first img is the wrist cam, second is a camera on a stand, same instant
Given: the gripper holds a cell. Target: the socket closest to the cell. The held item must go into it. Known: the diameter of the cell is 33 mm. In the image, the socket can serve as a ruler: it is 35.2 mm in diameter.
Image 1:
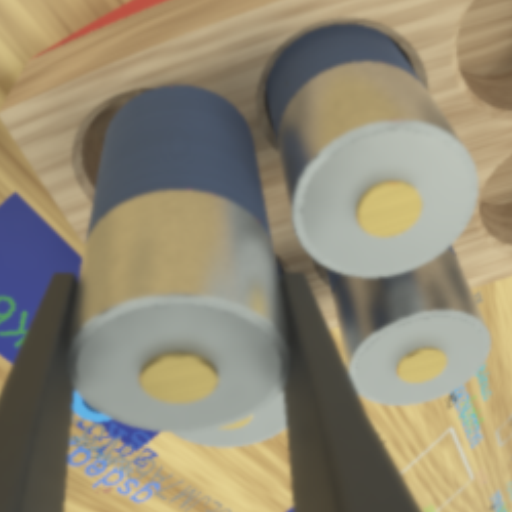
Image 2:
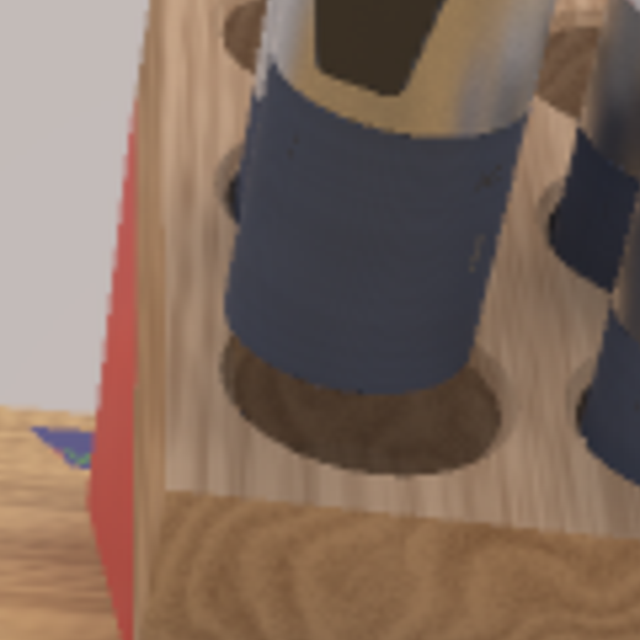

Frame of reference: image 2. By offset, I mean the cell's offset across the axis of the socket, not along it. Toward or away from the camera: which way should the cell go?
Toward the camera

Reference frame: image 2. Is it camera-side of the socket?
No.

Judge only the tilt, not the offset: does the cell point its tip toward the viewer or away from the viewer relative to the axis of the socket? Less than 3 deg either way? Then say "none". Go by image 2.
none
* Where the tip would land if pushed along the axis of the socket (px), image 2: [342, 350]
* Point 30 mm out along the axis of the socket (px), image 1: [146, 247]
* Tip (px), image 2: [347, 325]
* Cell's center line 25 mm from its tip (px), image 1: [178, 221]

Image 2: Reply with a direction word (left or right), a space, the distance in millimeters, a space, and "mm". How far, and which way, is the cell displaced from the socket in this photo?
left 4.3 mm
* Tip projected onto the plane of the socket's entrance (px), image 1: [179, 142]
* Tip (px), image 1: [178, 151]
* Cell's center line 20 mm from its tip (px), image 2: [376, 193]
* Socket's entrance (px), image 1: [155, 163]
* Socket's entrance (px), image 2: [369, 385]
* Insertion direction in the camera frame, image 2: [-0.16, 0.79, 0.60]
